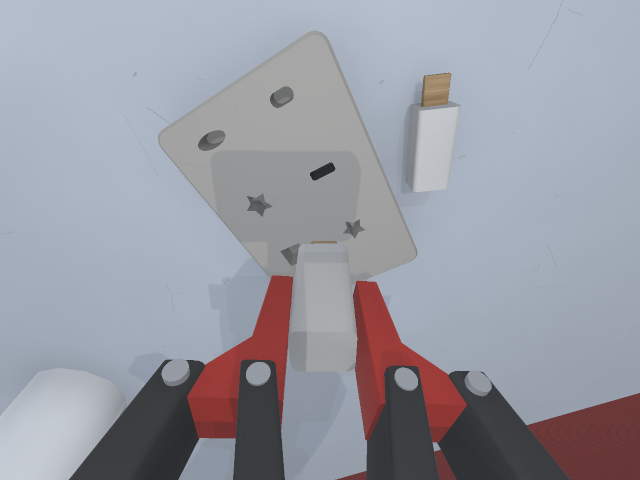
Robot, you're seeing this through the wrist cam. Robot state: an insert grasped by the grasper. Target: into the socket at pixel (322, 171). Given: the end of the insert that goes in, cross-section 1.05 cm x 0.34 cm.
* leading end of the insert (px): (323, 244)
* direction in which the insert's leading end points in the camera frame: [0.02, -0.57, 0.82]
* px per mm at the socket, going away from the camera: 2.2

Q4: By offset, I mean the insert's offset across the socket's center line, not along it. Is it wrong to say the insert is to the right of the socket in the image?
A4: Yes

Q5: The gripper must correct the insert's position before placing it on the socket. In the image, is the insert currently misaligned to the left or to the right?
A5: To the left

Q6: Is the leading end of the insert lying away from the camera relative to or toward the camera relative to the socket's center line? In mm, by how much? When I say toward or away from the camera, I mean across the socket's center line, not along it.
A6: 18.6 mm away

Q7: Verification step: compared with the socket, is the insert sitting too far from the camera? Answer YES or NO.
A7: YES

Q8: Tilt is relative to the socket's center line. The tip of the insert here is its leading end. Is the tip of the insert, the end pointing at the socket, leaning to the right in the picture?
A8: Yes

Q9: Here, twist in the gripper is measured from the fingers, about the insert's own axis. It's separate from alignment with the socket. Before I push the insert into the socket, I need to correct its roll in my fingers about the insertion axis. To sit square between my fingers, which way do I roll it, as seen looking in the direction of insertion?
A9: Clockwise

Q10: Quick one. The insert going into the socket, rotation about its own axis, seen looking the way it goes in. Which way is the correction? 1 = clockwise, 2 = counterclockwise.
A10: 2

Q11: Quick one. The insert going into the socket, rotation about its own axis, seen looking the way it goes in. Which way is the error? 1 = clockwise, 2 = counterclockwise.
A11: 1
